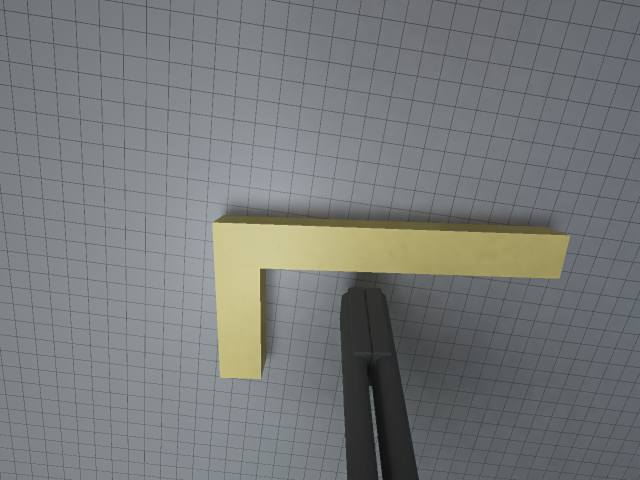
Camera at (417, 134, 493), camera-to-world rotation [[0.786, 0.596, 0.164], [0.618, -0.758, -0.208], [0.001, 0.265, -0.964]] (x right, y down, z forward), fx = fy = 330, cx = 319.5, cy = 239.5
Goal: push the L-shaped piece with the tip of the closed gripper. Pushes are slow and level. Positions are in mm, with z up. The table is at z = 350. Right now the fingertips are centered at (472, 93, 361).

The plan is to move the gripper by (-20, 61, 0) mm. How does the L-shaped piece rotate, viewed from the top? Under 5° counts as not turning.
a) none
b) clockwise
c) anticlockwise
c

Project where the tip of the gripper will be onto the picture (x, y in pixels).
(423, 163)

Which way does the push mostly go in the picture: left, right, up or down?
up

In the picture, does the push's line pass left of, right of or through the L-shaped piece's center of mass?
Right of it

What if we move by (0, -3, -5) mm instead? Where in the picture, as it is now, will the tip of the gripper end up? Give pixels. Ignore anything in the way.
(356, 304)

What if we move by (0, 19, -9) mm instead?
(386, 266)

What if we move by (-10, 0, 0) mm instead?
(345, 292)
